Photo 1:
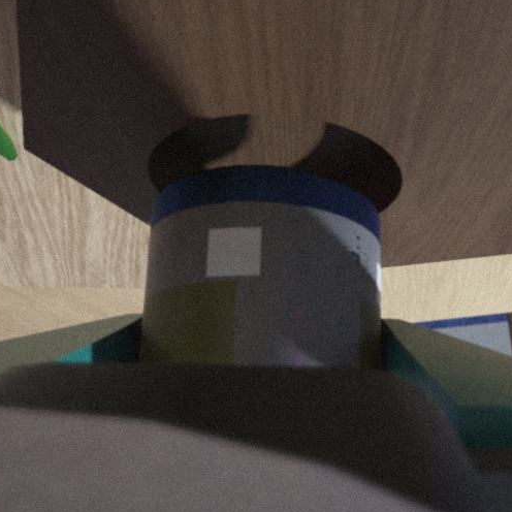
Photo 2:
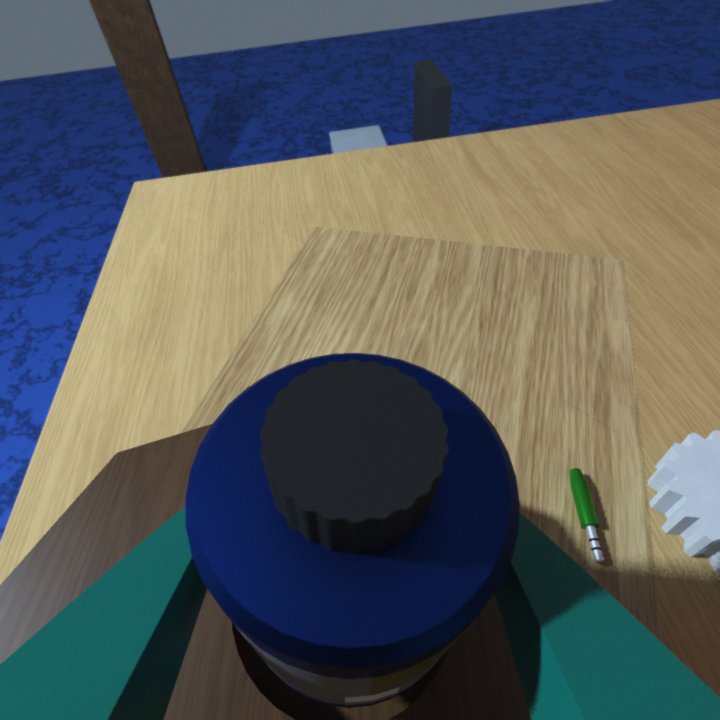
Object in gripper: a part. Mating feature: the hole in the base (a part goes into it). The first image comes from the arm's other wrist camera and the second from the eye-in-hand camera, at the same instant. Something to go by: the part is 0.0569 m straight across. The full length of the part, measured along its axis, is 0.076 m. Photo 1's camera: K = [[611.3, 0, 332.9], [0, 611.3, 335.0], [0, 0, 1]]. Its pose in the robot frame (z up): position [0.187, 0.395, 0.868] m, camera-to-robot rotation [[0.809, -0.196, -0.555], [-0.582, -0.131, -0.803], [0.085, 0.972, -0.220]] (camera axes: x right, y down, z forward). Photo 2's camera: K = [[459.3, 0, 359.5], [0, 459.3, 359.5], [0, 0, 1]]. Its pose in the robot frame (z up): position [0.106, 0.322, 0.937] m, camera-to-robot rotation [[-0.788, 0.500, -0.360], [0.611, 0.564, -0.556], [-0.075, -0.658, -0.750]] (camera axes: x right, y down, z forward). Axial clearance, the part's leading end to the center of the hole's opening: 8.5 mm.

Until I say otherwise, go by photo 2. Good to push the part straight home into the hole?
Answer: Yes. It's lined up and straight, so guide it straight in.
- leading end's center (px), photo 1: [268, 215]
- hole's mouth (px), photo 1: [277, 185]
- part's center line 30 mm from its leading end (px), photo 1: [264, 330]
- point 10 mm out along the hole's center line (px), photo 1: [276, 221]
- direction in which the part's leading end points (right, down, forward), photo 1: [0.01, -0.97, 0.22]
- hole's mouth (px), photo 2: [344, 588]
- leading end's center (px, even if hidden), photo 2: [351, 579]
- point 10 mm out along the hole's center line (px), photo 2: [344, 577]
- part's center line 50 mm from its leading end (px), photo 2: [353, 502]
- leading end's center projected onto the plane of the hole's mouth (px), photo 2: [351, 588]
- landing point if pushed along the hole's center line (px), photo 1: [269, 185]
